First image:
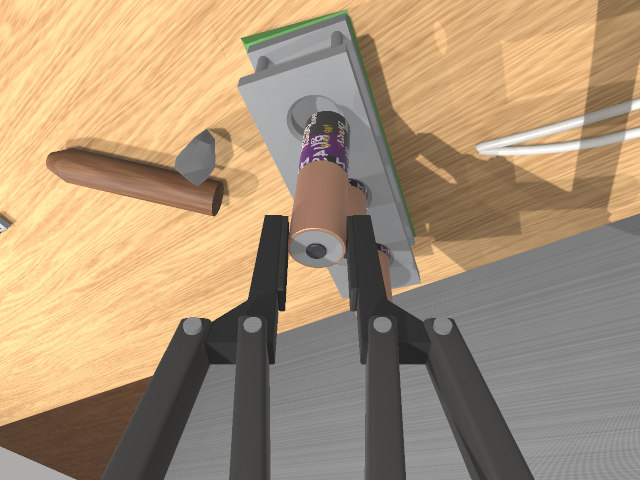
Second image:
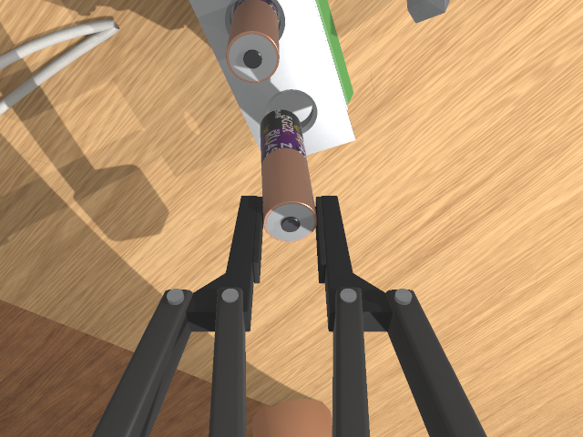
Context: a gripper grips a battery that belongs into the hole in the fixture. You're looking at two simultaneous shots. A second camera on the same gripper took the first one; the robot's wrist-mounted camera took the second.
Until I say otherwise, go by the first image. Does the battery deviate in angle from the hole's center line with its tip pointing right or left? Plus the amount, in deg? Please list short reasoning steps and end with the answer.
Tip at (327, 130)
50 mm back along its center line: (319, 216)
If it were straight, that would be at (324, 213)
The difference has a component of 5.1 px left
At about 3.03 px/mm, that's 5.1 / 3.03 = 1.7 mm
Its back end leans asin(1.7 / 50) = 2° that way, so its tip points right
So: 2° right
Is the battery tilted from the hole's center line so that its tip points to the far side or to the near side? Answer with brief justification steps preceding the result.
If it were straight, the battery would be seen about 33° from end-on
It's seen about 34° from end-on
Its back end leans 34 - 33 = 1° to the far side, so its tip points to the near side
So: near side
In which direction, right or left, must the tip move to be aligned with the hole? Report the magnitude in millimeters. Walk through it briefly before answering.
Tip at (327, 130), hole at (315, 121)
Gap along the axis ≈ 9.5 mm
Pushed straight in, it lands at (327, 117)
Its miss has a component of 12.2 px right
Scale that way ≈ 2.42 px/mm
Offset = 12.2 / 2.42 = 5.0 mm
So: 5.0 mm left
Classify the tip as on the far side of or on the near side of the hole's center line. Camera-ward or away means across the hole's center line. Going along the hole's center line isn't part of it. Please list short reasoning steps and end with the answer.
The first image: tip at (327, 130), hole at (315, 121)
The second image: tip at (280, 128), hole at (291, 113)
Let g be the gap along the axis, d the offset away from the first image's camera, and s the offset to the right in the first image
s ≈ 5.0 mm
In the first image it looks 3.3 mm out along the axis: 0.52 g + 0.85 d - 0.02 s = 3.3
In the second image it looks 5.8 mm out along the axis: 0.49 g - 0.87 d - 0.09 s = 5.8
Solving: g = 9.5 mm, d = -1.8 mm
So: near side
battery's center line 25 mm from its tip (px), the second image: (283, 158)
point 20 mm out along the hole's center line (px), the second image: (292, 137)
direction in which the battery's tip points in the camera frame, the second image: [-0.07, -0.65, 0.76]
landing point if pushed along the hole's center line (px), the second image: (280, 117)
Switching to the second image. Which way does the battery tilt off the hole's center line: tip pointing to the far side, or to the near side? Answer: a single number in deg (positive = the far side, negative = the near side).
+1
